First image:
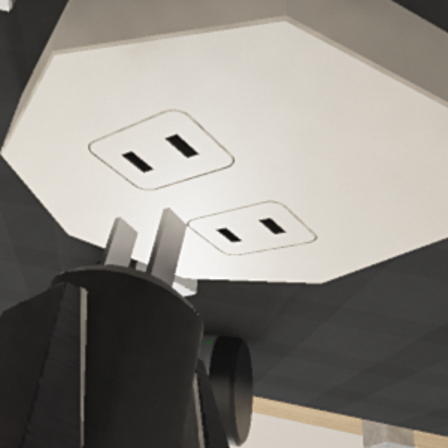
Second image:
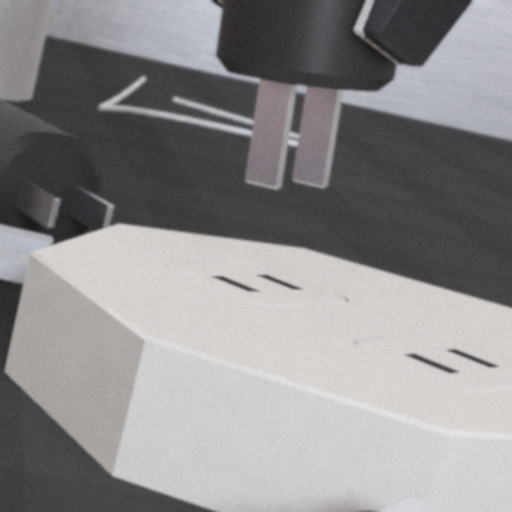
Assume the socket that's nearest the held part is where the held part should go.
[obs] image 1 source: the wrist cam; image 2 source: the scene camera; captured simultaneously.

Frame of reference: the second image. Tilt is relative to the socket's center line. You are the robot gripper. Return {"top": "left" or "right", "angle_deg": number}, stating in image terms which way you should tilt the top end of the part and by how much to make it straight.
{"top": "right", "angle_deg": 6}
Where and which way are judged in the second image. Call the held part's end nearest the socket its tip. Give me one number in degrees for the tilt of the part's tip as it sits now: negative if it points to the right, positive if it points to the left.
-6°
